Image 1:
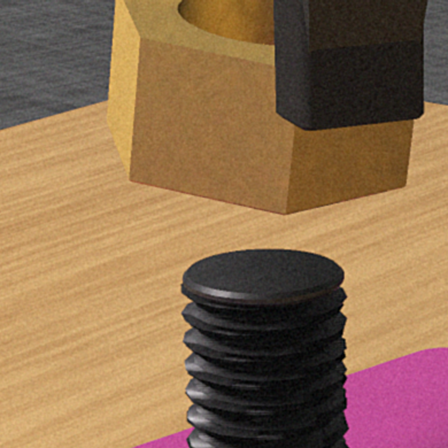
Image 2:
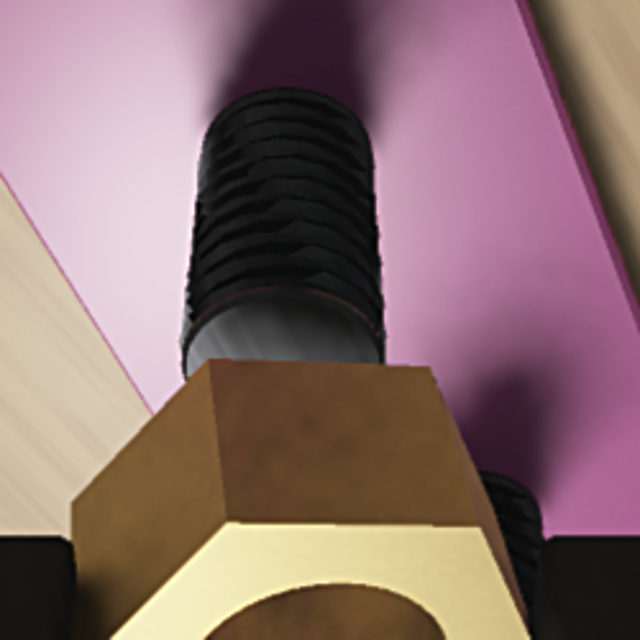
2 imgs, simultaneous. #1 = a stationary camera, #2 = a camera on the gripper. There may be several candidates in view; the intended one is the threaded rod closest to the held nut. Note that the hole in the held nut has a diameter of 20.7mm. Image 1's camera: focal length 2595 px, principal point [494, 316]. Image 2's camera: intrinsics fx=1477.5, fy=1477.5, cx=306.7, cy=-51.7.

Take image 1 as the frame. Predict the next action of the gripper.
Tilt the held nut's tail end 7° left and 6° away from the camera, pivoting on its leading end. Shift the held nut 1 mm right and 1 mm away from the camera. Then guide it straight on.
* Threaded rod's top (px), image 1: [263, 270]
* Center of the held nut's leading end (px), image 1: [254, 155]
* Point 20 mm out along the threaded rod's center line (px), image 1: [259, 106]
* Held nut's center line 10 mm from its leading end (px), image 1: [262, 74]
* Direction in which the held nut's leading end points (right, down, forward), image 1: [-0.13, 0.91, 0.40]
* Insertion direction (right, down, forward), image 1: [0.00, 0.95, 0.31]
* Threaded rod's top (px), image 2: [282, 369]
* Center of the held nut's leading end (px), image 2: [287, 503]
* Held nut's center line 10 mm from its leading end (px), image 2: [303, 601]
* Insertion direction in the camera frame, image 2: [0.00, -0.52, 0.86]
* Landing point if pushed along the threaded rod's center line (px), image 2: [289, 376]
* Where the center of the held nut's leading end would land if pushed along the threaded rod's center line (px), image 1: [257, 272]

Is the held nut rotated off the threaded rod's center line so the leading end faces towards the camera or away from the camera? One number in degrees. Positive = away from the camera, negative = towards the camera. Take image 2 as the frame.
4

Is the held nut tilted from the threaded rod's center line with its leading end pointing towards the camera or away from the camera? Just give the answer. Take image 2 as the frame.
Away
